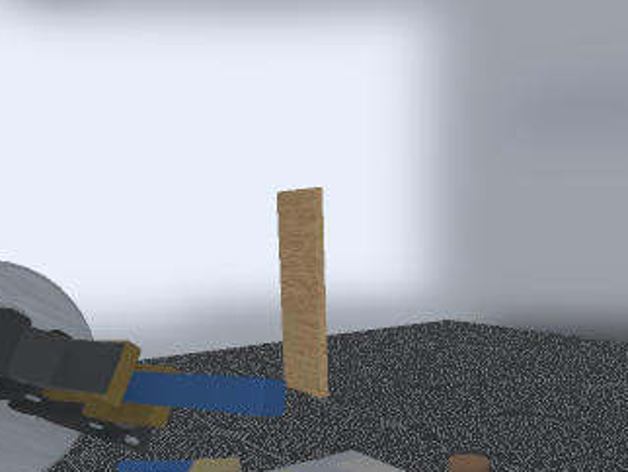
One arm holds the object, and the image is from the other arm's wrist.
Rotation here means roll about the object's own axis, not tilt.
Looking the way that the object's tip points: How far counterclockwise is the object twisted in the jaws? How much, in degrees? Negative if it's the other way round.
-19
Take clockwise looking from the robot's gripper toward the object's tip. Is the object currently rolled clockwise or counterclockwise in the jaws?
Clockwise
